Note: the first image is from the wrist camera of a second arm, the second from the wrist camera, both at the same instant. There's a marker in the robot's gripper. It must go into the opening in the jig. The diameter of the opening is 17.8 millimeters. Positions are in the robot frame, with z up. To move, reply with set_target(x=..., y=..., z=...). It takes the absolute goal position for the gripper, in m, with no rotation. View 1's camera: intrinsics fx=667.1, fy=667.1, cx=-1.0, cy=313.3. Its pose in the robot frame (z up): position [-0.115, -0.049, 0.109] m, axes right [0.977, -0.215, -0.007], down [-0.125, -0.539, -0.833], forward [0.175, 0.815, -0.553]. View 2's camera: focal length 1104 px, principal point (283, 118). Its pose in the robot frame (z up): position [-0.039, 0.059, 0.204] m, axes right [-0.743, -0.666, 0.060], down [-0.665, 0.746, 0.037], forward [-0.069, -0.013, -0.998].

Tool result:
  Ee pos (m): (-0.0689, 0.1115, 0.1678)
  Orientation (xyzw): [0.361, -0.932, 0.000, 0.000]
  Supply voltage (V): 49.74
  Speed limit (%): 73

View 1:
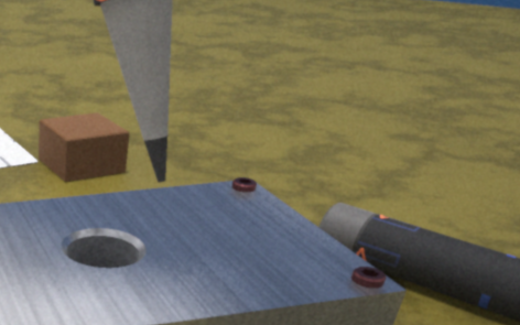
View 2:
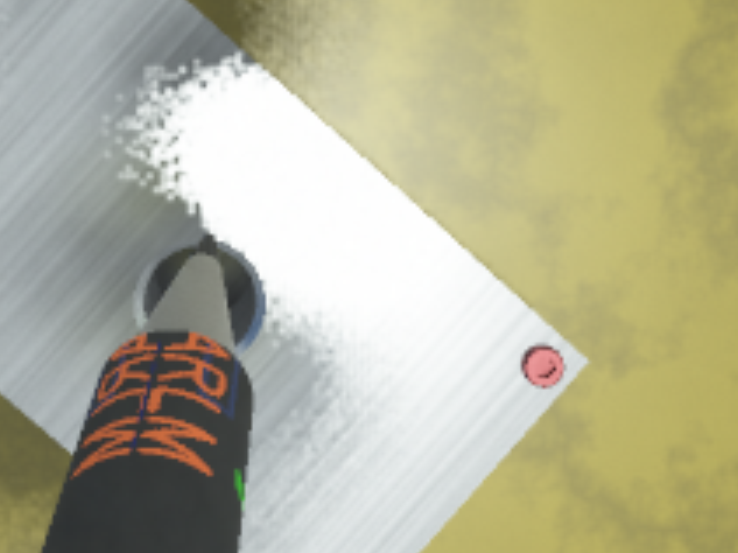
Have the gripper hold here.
set_target(x=-0.0689, y=0.1115, z=0.1678)
